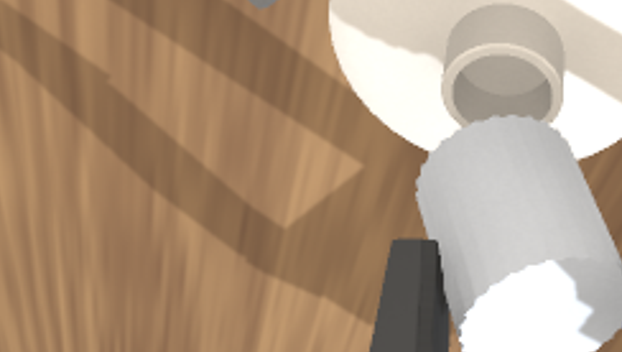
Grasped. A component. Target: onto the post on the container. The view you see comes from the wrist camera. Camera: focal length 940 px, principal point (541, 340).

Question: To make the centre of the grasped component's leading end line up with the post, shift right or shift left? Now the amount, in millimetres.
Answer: right, 0.1 mm

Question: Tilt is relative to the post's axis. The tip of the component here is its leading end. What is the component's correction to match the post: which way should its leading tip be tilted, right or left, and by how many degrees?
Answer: Right, 18 degrees

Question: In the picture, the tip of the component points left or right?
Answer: left

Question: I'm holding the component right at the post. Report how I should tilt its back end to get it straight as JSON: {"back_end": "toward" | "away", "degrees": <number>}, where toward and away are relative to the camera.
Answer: {"back_end": "away", "degrees": 2}

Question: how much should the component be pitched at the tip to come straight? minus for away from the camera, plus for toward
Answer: +2°

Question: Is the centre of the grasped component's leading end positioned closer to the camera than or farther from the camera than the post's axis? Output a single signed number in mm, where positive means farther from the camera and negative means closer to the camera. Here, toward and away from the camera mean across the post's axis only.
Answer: 7.7

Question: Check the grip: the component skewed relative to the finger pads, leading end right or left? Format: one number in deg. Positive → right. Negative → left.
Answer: -15

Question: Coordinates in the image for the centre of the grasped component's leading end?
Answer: (495, 179)

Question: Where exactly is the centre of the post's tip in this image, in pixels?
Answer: (502, 96)

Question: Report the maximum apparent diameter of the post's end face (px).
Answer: 122 px

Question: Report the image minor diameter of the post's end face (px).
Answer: 96 px

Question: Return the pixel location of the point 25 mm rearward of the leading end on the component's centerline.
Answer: (539, 297)

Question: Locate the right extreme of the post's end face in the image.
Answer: (563, 101)

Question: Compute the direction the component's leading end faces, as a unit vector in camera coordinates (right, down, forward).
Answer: [-0.28, -0.78, 0.56]

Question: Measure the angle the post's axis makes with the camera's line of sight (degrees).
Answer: 40°

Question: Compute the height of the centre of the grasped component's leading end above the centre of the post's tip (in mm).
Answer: 11.0 mm

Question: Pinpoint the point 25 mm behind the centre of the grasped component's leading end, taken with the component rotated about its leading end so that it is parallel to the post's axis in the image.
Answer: (486, 303)

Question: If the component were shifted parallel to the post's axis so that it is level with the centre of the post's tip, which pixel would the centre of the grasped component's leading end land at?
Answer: (499, 132)
